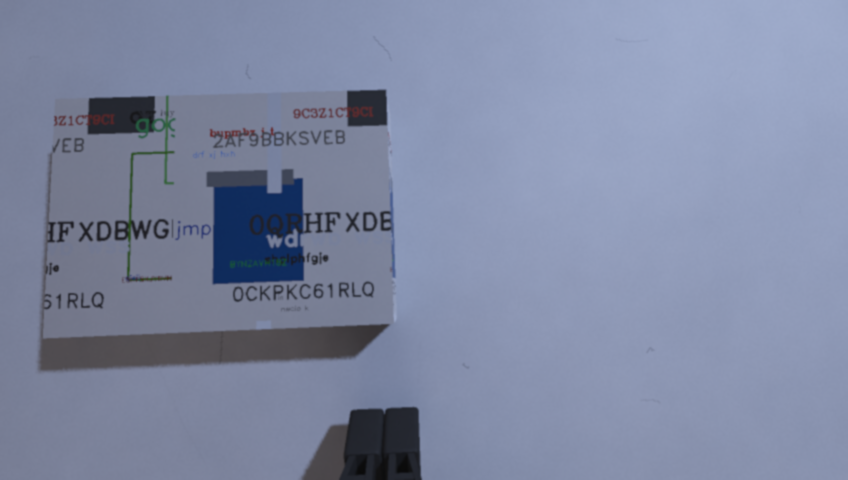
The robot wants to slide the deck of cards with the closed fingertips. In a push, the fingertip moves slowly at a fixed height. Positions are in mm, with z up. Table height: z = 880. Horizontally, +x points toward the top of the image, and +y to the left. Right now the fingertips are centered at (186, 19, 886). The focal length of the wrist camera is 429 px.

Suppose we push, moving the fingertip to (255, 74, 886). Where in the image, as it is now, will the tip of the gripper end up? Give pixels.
(211, 200)

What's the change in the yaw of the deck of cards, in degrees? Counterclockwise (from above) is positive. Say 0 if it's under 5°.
0

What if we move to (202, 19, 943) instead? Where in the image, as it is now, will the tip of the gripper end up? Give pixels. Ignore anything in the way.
(364, 449)

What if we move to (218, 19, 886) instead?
(387, 321)

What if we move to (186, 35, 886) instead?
(334, 432)

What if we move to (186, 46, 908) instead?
(270, 462)
